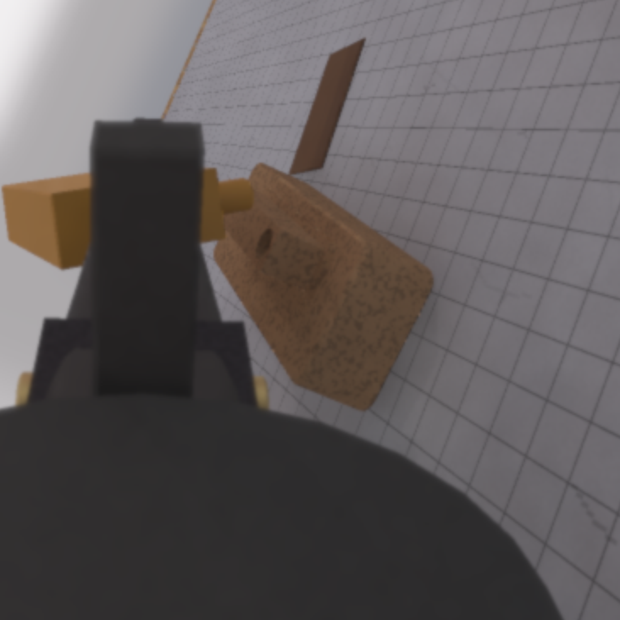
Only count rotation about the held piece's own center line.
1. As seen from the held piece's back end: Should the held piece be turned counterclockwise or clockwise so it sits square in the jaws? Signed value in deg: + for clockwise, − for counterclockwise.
24

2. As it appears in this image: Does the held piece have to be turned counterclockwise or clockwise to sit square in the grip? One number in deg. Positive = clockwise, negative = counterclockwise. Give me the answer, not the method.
24

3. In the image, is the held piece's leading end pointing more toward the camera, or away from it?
Away
